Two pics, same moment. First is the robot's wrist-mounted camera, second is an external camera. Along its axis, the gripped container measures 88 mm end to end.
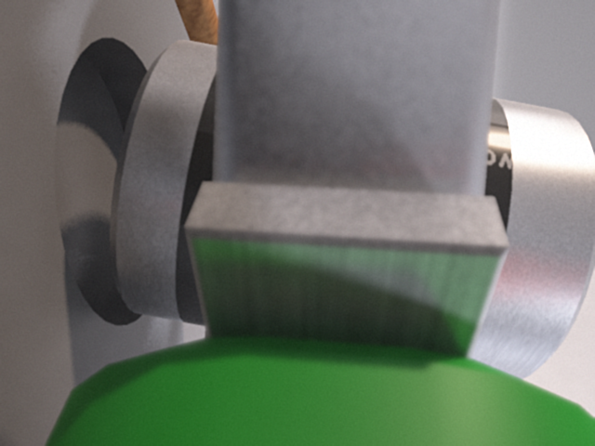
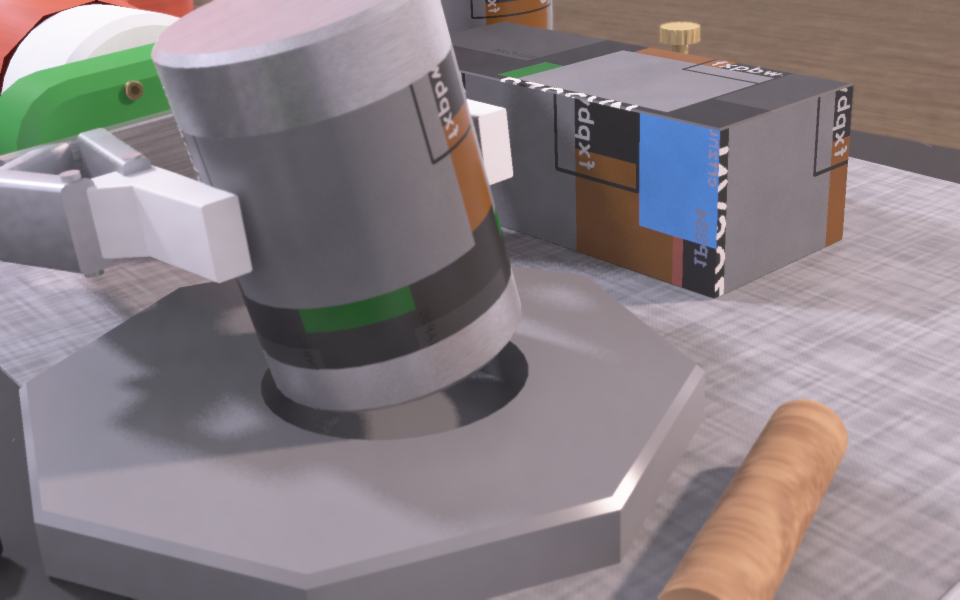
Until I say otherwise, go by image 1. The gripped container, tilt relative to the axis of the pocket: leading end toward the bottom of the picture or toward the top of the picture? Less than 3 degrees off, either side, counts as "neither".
up

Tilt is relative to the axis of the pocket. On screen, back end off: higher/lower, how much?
Lower, 11.7°

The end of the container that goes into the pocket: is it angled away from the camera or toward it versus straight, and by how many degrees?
Toward the camera, 3.7°

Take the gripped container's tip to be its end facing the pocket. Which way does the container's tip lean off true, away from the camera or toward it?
Toward

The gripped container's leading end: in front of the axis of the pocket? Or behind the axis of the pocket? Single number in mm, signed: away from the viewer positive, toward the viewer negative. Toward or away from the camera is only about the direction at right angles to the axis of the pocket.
-1.0

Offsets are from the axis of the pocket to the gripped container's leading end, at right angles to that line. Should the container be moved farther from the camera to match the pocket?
Yes
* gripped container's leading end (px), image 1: (160, 177)
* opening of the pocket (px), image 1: (130, 184)
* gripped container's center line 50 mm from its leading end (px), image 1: (368, 216)
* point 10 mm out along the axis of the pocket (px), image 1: (170, 183)
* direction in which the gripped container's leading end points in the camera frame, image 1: [-0.98, -0.18, 0.00]
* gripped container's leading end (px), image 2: (398, 342)
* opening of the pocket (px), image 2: (395, 373)
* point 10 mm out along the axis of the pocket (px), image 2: (392, 337)
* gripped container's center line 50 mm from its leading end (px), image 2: (339, 159)
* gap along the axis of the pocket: 7.9 mm
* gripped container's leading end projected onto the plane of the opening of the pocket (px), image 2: (400, 371)
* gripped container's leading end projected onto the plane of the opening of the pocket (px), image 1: (128, 178)

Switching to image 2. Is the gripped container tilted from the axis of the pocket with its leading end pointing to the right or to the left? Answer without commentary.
right

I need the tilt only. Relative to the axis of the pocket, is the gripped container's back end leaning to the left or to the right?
left
